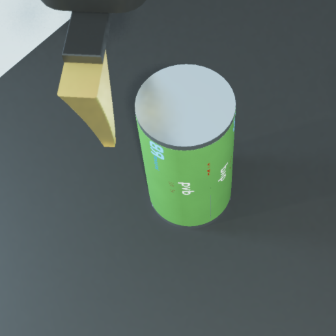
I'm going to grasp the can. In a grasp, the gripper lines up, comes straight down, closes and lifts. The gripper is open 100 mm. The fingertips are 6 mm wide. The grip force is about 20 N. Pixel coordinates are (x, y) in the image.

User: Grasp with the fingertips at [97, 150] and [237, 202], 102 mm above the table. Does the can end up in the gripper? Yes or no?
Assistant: No
